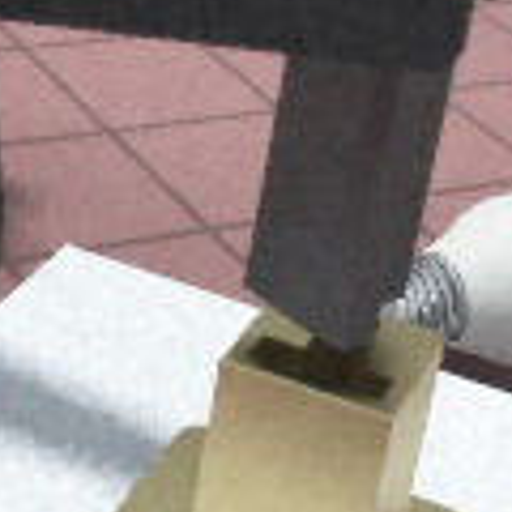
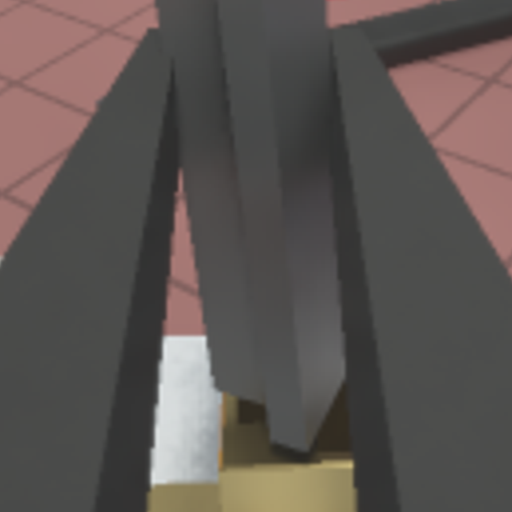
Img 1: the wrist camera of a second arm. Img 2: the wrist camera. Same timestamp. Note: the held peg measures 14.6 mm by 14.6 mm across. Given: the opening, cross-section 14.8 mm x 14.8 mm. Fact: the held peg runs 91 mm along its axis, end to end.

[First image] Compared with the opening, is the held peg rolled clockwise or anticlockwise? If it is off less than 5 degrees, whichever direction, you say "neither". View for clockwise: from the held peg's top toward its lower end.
clockwise
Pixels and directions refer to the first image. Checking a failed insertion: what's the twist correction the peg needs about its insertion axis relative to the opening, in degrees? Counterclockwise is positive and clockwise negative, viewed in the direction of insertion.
25°
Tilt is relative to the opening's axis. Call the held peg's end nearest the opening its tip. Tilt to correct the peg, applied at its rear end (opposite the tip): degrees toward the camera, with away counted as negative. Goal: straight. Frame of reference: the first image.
3°
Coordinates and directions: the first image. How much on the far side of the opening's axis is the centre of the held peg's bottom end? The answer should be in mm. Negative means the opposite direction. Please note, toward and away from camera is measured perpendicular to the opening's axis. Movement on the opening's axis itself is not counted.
+3
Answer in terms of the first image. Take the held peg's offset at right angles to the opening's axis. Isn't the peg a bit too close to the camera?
No
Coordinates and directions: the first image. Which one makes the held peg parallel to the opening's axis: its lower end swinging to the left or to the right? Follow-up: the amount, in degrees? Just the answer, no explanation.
right, 1 degree
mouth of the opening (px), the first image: (336, 345)
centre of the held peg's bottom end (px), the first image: (338, 310)
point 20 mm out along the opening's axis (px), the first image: (369, 175)
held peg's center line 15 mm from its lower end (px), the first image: (365, 181)
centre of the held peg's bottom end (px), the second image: (276, 395)
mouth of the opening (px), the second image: (295, 404)
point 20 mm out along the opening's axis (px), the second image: (290, 280)
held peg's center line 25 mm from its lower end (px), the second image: (257, 234)
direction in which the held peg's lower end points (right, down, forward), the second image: [0.09, 0.88, 0.46]
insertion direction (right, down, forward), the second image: [0.04, 0.89, 0.46]
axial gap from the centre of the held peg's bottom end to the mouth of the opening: 3 mm
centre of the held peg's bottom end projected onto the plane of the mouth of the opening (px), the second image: (277, 411)
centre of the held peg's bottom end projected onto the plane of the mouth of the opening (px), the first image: (334, 332)
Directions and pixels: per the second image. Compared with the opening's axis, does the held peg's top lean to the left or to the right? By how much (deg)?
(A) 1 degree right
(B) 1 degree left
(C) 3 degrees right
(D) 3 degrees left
D
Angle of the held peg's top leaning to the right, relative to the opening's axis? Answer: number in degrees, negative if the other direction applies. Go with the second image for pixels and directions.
-3
